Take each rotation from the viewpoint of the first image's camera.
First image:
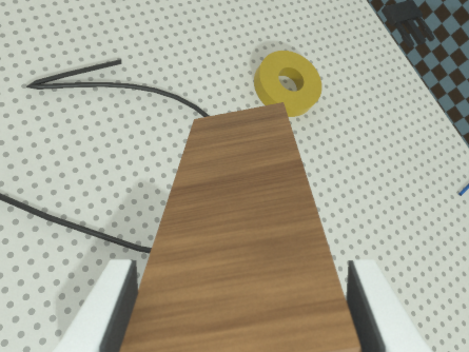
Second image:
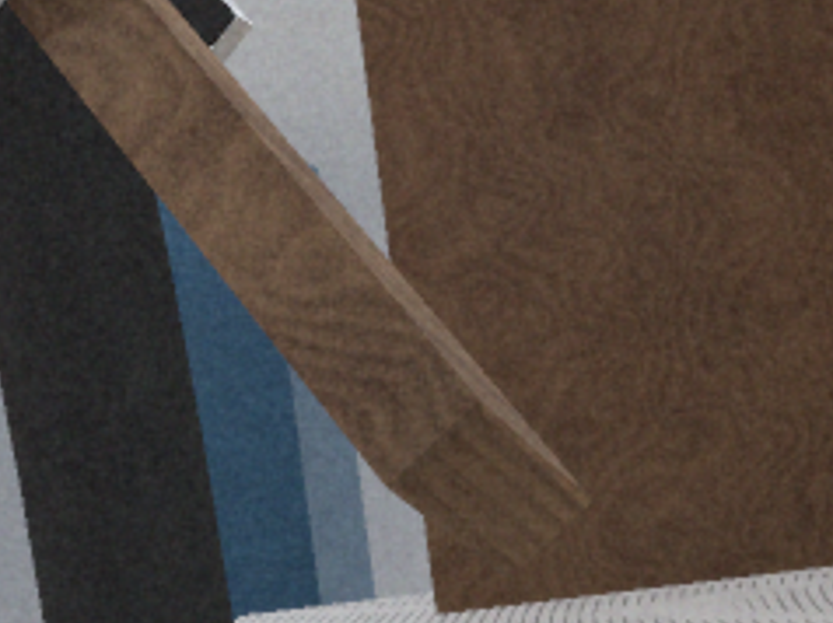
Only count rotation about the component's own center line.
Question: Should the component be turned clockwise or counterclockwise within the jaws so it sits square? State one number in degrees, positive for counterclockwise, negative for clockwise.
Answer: -11.1
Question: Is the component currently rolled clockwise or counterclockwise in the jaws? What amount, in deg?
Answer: Counterclockwise, 11.1°
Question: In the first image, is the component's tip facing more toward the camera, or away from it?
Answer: Away
